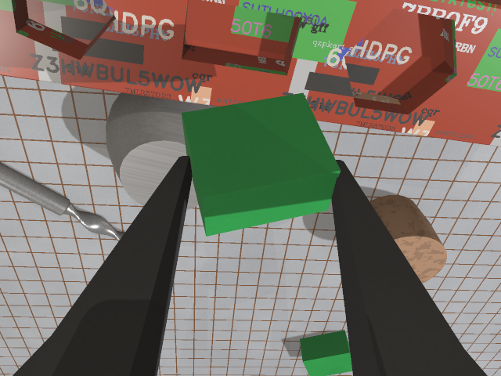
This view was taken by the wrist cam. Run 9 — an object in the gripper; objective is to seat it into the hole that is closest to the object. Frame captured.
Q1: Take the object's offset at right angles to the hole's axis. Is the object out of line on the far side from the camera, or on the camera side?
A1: On the far side from the camera, 8.3 mm.
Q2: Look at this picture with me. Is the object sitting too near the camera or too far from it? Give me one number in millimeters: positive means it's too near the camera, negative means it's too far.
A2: -8.3 mm
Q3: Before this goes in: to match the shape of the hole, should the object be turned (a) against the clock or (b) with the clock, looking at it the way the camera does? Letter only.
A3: b
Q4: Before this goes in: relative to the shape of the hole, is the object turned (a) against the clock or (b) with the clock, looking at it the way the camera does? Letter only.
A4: a
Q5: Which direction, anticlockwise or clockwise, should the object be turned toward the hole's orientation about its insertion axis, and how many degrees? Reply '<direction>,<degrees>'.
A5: clockwise,11
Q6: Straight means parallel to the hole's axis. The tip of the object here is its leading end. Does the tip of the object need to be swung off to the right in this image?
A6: Yes.
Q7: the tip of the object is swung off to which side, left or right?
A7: left
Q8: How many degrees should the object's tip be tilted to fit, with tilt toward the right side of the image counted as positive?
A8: 12°
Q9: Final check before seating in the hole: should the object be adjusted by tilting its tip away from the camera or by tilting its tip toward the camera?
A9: It should be adjusted by tilting its tip 14° away from the camera.
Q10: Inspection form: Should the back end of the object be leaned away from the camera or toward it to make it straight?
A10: The back end should be leaned 14° toward the camera.
